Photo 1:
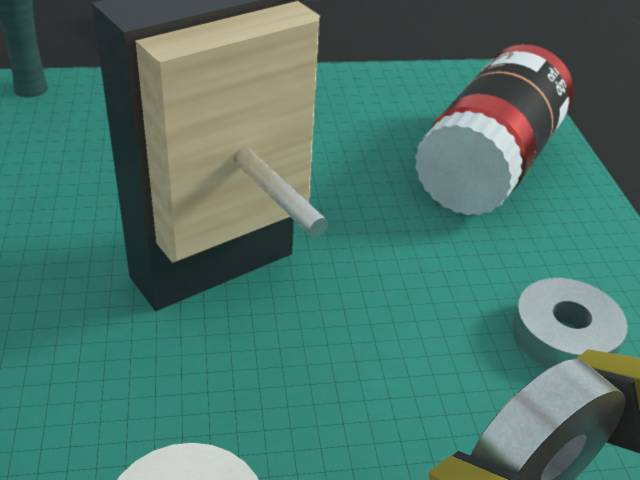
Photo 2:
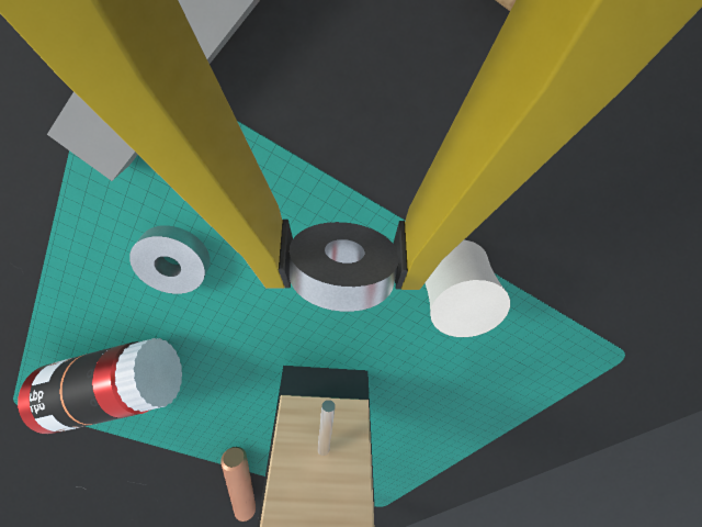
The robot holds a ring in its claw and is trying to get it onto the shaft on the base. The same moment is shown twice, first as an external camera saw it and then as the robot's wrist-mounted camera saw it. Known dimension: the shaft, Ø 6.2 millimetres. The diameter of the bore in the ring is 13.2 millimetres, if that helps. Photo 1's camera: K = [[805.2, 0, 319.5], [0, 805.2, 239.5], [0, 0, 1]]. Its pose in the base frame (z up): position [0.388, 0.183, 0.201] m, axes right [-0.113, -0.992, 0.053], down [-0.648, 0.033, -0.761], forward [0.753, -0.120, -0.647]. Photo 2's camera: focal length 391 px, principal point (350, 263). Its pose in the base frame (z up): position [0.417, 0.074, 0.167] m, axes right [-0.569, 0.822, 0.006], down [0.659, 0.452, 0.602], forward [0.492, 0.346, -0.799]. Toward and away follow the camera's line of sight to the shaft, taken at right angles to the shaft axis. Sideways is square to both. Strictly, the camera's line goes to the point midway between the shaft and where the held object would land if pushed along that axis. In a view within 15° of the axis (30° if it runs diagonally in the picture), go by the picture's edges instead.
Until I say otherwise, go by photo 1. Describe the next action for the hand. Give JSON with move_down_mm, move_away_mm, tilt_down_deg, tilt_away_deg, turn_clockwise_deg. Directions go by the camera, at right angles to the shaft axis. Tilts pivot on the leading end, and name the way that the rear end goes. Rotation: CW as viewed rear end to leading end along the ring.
{"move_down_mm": 0.0, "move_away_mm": -1.1, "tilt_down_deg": 0, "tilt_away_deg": 0, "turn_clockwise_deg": 0}
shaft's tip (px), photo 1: (318, 227)
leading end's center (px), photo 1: (527, 424)
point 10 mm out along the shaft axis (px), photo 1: (340, 248)
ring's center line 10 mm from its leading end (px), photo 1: (563, 457)
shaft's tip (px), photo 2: (328, 405)
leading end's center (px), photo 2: (342, 275)
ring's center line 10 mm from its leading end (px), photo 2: (344, 251)
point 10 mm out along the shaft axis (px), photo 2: (330, 392)
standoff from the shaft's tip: 76.8 mm
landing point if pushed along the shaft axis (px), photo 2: (327, 404)
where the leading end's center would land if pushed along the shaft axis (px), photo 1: (320, 229)
